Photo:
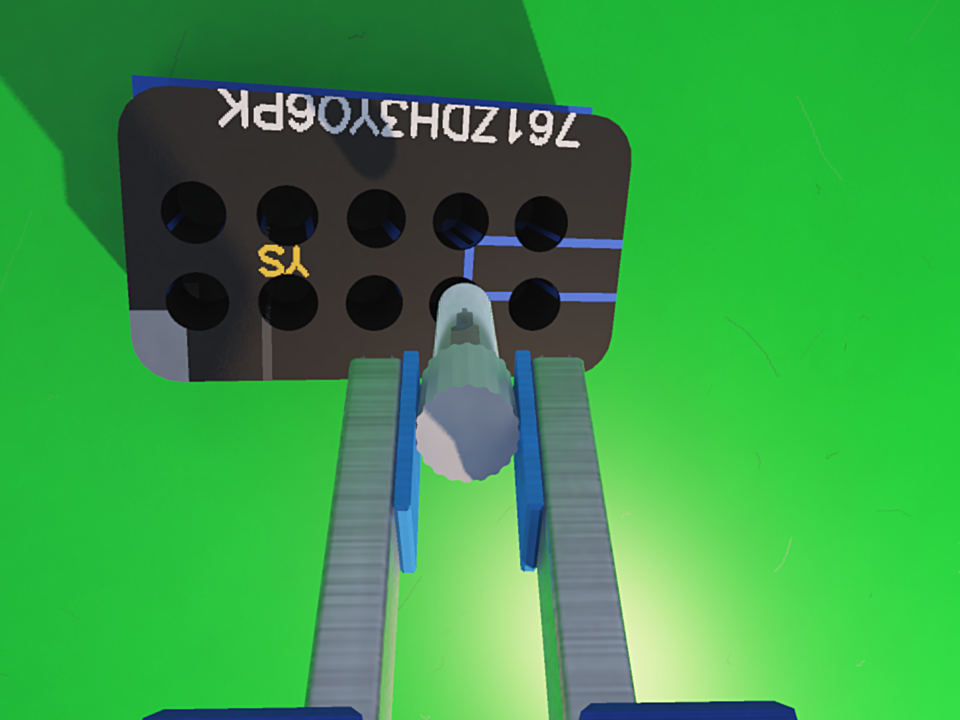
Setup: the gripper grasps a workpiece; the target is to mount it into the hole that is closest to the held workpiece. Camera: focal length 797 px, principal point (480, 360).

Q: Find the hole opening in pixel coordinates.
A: (456, 303)
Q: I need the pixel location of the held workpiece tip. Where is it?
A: (464, 308)
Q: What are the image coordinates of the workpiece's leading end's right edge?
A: (488, 307)
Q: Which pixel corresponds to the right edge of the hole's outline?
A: (483, 302)
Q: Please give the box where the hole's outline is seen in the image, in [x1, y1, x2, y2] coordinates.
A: [429, 276, 483, 330]
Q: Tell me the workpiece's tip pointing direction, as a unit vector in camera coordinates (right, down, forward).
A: [-0.02, -0.31, 0.95]
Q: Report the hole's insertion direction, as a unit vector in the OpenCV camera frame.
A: [-0.23, -0.30, 0.93]
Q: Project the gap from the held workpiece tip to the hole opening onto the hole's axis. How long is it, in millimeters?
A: 18.1 mm
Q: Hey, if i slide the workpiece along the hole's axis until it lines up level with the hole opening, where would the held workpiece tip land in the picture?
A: (444, 285)
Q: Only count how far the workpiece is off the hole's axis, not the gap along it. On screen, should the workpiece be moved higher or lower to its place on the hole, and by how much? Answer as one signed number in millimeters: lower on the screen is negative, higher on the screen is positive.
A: -3.7 mm
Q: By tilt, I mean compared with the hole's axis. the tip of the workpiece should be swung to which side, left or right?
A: left
